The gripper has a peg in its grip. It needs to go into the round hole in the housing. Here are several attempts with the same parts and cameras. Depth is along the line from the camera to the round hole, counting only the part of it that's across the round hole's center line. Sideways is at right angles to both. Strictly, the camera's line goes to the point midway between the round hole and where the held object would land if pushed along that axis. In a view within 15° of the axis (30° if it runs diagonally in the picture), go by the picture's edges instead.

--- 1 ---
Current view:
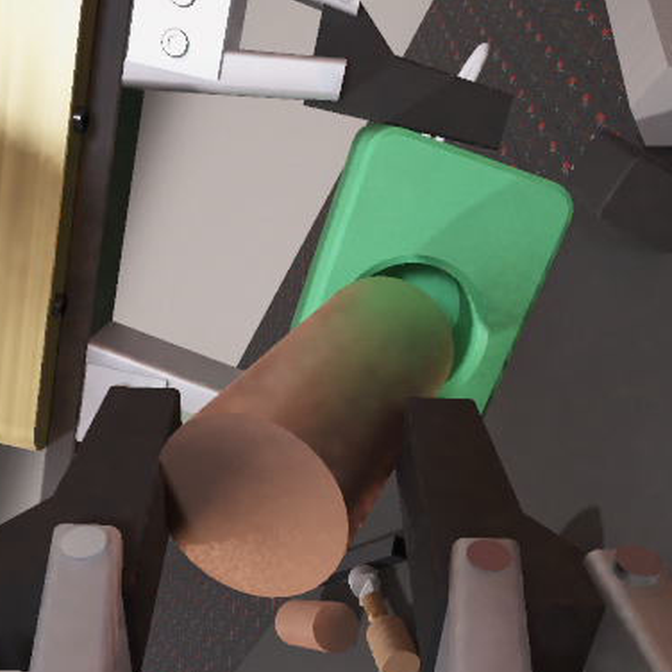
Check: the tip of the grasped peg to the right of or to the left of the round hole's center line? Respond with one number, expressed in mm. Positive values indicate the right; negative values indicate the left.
-5.3

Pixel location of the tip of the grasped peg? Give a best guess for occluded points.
(383, 345)

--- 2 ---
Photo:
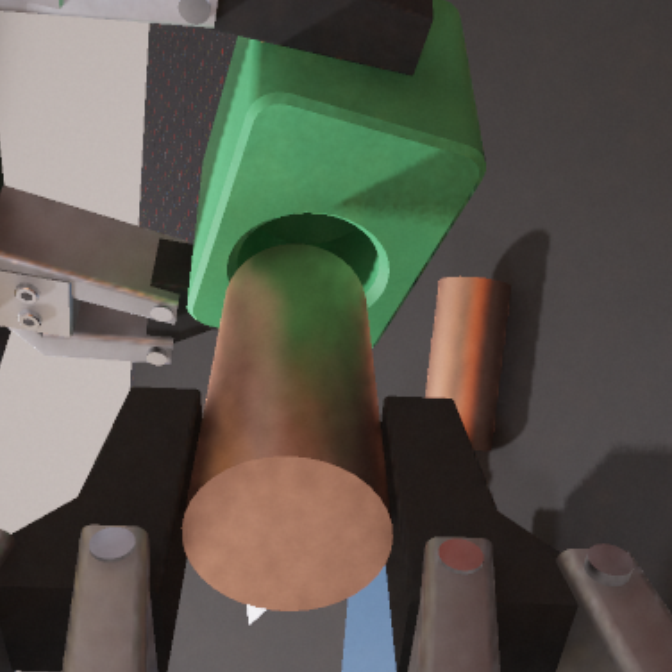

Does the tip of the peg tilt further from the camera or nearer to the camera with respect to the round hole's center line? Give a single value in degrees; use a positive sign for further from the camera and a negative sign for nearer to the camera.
21

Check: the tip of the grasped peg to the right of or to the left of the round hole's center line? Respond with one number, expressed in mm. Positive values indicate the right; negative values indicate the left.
-2.1

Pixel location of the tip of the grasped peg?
(295, 310)

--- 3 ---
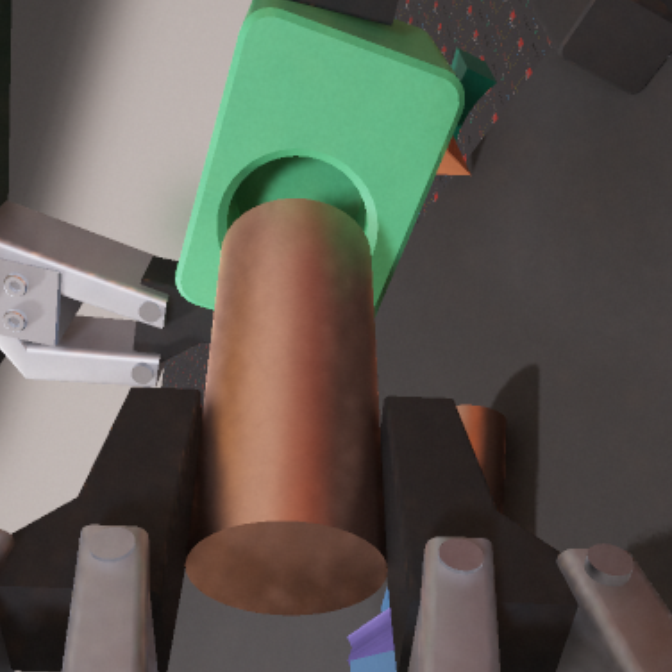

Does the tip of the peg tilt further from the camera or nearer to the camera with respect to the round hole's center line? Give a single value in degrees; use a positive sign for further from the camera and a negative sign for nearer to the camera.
-18

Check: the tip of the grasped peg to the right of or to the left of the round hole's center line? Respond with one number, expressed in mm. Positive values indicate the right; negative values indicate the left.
0.0

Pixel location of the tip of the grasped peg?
(296, 260)

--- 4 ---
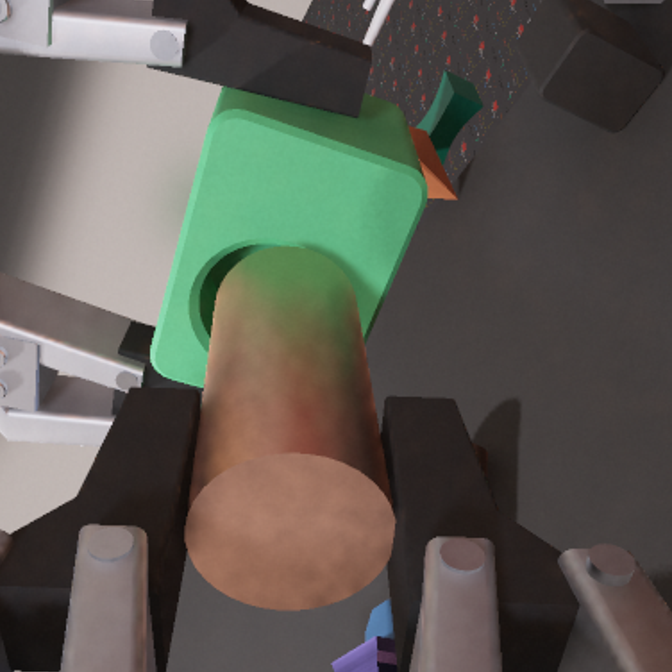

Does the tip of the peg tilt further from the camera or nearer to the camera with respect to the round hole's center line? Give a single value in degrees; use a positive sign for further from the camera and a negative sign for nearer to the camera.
1

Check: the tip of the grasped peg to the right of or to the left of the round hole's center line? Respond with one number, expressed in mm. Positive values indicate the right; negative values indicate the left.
3.4

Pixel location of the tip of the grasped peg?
(286, 313)

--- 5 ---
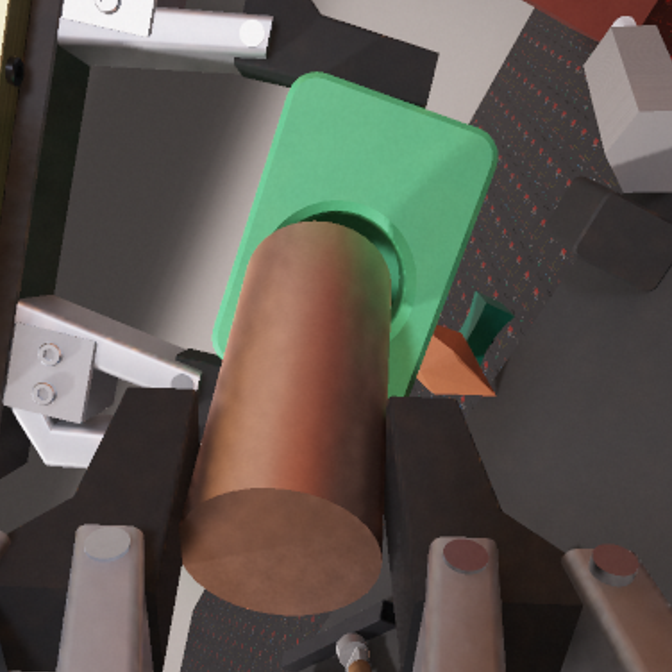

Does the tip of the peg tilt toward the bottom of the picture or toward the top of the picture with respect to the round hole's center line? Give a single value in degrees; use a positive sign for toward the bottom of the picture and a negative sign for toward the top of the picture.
-31

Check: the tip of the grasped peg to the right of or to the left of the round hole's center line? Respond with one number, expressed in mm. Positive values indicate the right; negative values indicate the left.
-3.1

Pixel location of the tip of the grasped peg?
(318, 286)

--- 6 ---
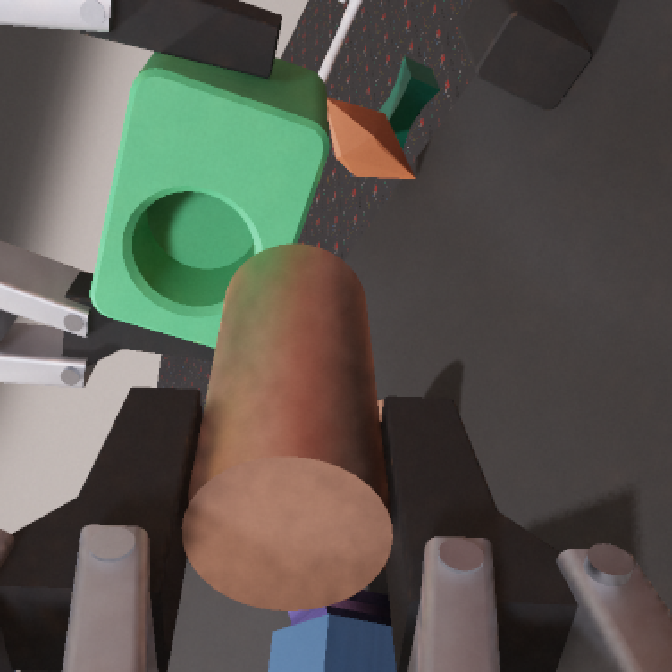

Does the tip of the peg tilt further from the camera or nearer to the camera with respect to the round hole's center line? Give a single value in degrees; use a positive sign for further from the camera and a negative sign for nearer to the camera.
0

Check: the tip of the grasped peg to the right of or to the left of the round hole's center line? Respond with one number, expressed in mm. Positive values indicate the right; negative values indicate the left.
20.7

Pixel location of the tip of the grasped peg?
(295, 310)
